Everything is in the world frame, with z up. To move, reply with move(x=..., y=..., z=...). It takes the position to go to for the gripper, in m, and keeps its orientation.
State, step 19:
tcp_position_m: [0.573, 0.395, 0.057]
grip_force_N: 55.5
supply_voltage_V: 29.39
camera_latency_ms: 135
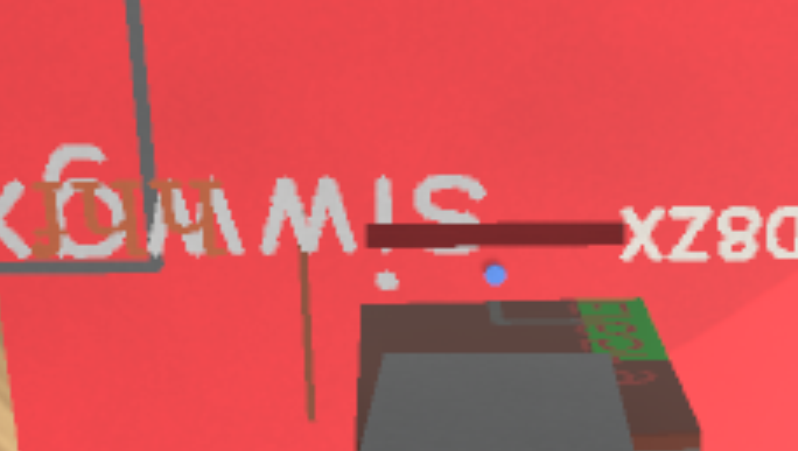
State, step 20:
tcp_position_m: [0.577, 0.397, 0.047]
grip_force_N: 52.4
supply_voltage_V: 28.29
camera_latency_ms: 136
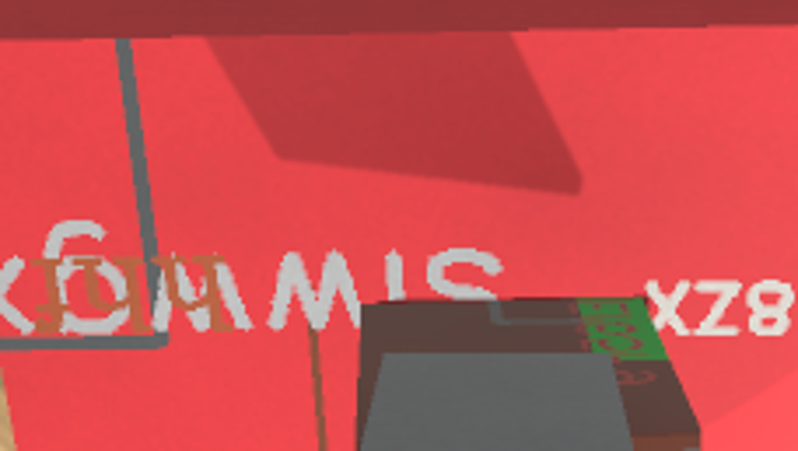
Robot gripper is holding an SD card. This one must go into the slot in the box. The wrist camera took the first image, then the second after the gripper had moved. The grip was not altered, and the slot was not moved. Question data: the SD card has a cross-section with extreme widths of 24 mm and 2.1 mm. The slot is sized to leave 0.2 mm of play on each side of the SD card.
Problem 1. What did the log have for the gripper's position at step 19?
[0.573, 0.395, 0.057]
